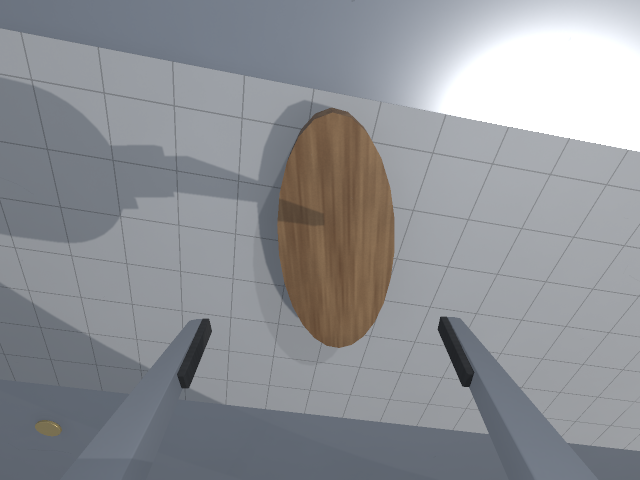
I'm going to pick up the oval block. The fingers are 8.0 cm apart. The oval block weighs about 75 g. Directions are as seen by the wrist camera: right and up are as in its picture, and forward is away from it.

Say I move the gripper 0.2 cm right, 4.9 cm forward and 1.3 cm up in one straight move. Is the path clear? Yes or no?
Yes
